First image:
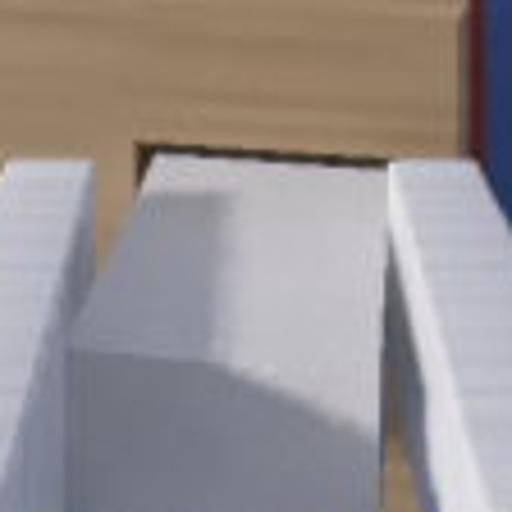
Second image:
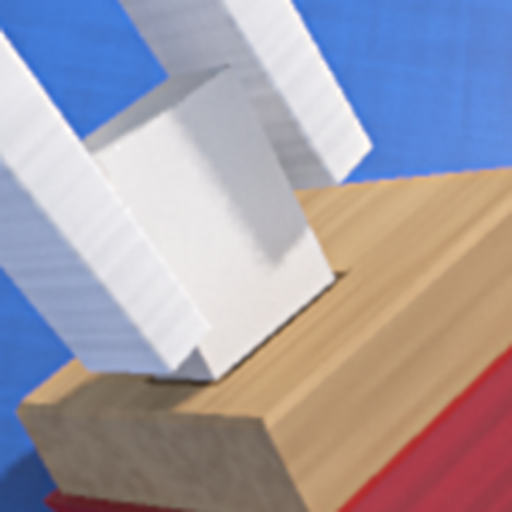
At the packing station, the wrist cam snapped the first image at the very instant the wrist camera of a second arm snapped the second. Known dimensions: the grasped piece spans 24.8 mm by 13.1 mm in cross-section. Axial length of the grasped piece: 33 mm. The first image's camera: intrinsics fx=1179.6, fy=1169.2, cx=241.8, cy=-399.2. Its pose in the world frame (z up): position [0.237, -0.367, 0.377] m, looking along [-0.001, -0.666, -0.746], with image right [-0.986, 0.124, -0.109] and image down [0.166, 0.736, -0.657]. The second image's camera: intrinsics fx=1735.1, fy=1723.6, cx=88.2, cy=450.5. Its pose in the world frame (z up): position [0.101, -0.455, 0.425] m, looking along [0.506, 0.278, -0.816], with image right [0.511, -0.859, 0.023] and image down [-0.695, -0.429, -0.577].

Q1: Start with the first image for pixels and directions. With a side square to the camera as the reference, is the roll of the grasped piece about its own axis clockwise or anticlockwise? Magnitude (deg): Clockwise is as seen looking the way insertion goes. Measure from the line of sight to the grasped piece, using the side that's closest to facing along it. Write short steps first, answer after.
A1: Across its leading end, its midline runs from (156, 215) to (390, 233)
Square to the camera, that would run from (159, 188) to (387, 261)
So it's rolled about 13° anticlockwise
So: anticlockwise, 13°

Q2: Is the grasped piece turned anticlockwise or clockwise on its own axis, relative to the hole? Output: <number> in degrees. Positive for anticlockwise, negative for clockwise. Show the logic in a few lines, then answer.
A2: Across its leading end, its midline runs from (156, 215) to (390, 233)
Matched to the hole, that would run from (156, 215) to (390, 233)
So it's rolled about 0°
So: 0

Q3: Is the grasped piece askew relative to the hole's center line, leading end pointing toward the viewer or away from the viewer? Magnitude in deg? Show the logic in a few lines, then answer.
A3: Leading end at (271, 224)
30 mm back along its center line: (224, 418)
If it were straight, that would be at (226, 418)
The difference has a component of 1.3 px away from the viewer
At about 12.18 px/mm, that's 1.3 / 12.18 = 0.1 mm
Its back end leans asin(0.1 / 30) = 0° that way
So: 0°

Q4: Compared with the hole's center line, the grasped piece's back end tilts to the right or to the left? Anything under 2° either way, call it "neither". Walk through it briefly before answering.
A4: Leading end at (271, 224)
30 mm back along its center line: (224, 418)
If it were straight, that would be at (226, 418)
The difference has a component of 2.2 px to the left
At about 12.69 px/mm, that's 2.2 / 12.69 = 0.2 mm
Its back end leans asin(0.2 / 30) = 0° that way
So: neither

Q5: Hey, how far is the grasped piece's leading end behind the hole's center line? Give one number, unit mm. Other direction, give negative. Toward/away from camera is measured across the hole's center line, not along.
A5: -0.7
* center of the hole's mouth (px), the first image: (265, 228)
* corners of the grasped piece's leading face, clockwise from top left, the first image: (156, 154), (390, 171), (390, 296), (156, 276)
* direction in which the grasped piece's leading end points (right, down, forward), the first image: [0.15, 0.00, 0.99]
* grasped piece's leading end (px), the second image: (245, 328)
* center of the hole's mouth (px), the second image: (246, 327)
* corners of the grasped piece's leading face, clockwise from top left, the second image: (156, 377), (272, 281), (334, 279), (215, 379)
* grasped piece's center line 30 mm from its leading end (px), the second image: (149, 137)
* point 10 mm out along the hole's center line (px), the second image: (215, 265)
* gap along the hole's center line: 0.2 mm
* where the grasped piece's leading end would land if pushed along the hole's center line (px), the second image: (246, 329)
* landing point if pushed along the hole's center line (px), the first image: (272, 223)
